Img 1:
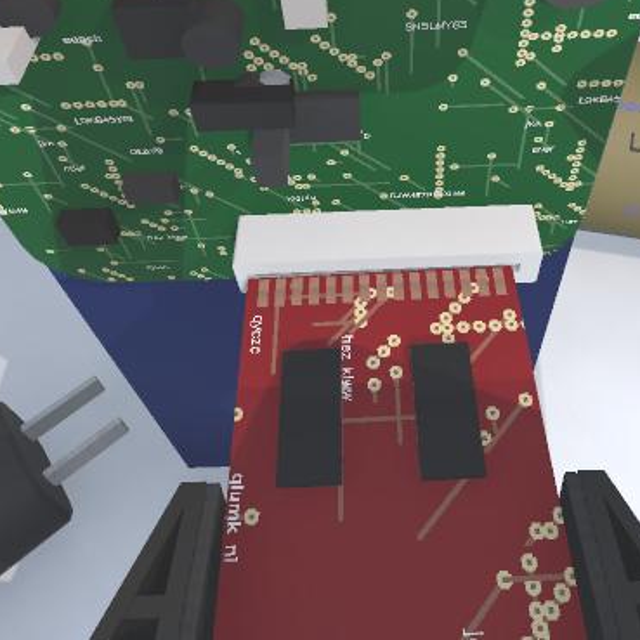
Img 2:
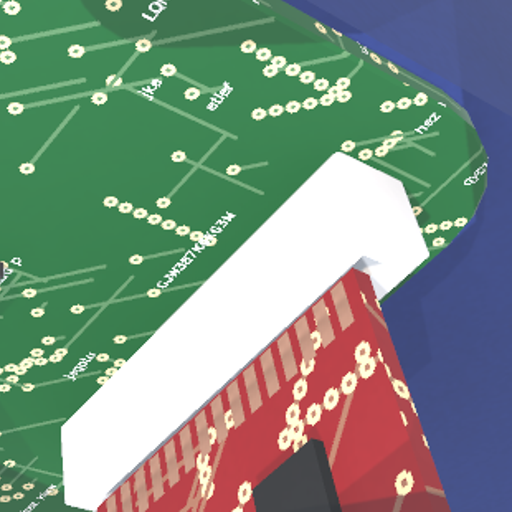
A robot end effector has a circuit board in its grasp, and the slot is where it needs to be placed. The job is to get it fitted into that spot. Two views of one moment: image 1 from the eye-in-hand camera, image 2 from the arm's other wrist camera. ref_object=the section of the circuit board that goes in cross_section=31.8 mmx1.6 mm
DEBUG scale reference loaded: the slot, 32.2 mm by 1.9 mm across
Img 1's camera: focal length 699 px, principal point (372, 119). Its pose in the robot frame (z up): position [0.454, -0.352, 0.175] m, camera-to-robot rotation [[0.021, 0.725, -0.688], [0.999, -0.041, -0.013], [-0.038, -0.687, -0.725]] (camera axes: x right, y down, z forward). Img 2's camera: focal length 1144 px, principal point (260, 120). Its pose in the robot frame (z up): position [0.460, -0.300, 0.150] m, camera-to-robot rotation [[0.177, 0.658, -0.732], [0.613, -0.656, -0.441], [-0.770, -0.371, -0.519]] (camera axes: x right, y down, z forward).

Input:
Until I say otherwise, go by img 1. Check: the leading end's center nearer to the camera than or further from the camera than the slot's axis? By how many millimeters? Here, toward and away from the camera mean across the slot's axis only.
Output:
0 mm
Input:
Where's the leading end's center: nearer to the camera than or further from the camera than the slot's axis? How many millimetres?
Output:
0 mm
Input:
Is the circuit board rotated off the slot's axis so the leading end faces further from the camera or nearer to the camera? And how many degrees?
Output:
0 degrees
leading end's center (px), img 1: (380, 274)
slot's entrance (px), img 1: (387, 273)
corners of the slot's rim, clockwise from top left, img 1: (255, 274), (520, 264), (518, 272), (257, 282)
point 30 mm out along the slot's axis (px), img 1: (399, 556)
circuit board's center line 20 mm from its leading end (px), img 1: (389, 447)
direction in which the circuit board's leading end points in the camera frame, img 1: [-0.04, -0.72, 0.69]
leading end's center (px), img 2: (222, 397)
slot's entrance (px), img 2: (233, 387)
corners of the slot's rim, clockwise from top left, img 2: (105, 494), (363, 255), (383, 263), (124, 499)
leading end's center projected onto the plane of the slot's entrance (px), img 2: (221, 393)
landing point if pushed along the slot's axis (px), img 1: (380, 271)
